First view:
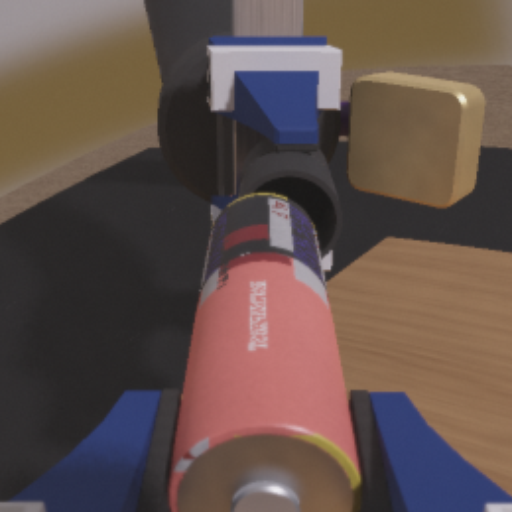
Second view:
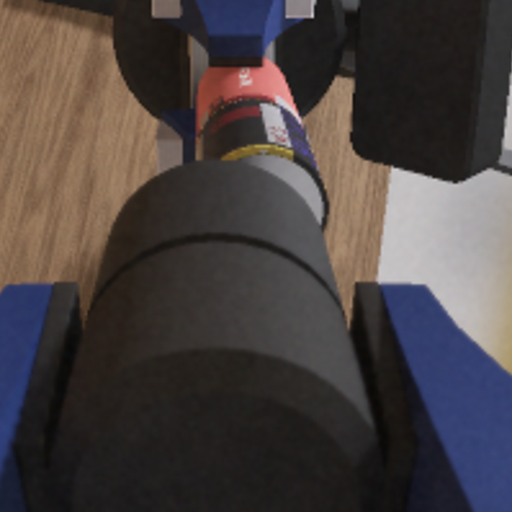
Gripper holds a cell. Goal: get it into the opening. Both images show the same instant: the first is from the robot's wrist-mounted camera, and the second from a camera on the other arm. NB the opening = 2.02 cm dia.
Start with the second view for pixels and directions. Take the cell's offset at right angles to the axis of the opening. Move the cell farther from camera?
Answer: No
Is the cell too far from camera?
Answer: Yes
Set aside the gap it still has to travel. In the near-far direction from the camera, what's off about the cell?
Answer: It's too far from the camera.
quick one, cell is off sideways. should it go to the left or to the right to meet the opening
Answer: to the left
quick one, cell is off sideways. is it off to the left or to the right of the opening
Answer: to the right
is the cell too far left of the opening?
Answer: no
